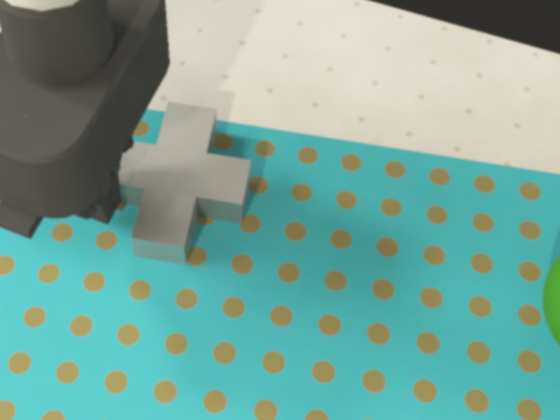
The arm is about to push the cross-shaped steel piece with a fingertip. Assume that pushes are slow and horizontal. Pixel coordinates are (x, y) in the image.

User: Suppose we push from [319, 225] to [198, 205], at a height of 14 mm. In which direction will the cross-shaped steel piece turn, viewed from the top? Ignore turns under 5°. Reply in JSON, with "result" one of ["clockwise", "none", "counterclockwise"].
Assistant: {"result": "clockwise"}
